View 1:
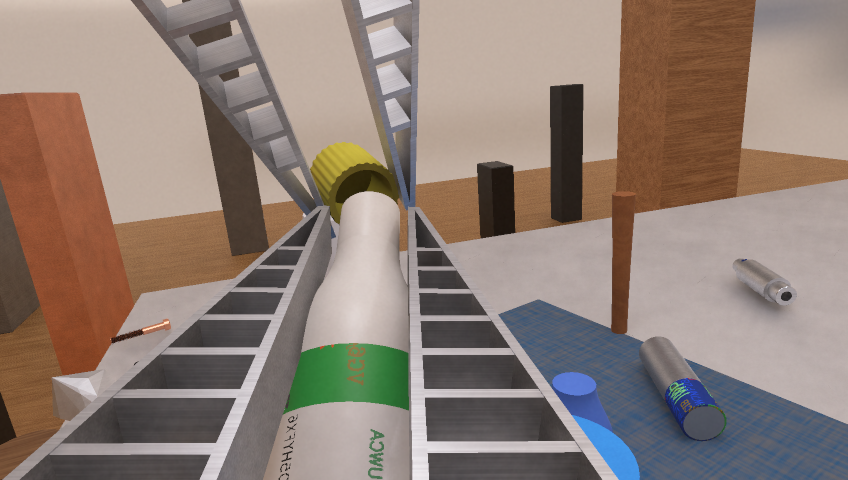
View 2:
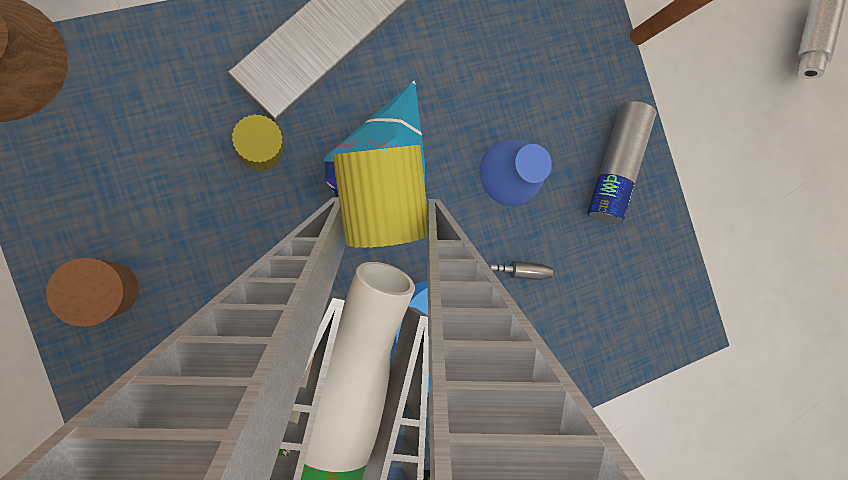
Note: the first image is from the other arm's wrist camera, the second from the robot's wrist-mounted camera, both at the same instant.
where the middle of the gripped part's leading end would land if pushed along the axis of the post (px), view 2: (376, 269)
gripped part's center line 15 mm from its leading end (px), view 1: (350, 182)
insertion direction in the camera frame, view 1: [0.02, 0.73, -0.68]
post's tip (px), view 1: (370, 212)
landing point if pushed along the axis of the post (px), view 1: (362, 221)
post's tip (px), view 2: (386, 277)
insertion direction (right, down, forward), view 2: [-0.35, 0.85, 0.39]
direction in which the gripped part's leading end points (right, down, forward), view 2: [0.11, 0.98, 0.18]

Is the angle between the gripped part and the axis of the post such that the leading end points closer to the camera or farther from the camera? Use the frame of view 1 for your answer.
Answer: closer

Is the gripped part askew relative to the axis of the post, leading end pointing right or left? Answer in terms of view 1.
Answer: right

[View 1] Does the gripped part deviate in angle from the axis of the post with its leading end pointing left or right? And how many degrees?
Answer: 20° right
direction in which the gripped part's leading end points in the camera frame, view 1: [0.41, 0.42, -0.81]
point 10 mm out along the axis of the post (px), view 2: (398, 246)
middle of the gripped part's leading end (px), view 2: (387, 238)
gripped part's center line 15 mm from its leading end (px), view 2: (380, 182)
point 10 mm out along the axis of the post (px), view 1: (372, 189)
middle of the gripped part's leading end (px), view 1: (364, 198)

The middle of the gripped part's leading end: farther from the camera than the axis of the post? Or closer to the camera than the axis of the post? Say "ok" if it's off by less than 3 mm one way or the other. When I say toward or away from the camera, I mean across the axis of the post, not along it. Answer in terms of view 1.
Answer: farther

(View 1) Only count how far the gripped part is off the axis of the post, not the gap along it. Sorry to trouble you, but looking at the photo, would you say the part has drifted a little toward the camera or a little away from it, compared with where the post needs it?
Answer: away

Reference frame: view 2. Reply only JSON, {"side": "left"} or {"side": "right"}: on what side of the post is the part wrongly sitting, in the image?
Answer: {"side": "left"}

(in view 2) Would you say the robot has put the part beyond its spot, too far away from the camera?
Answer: Yes
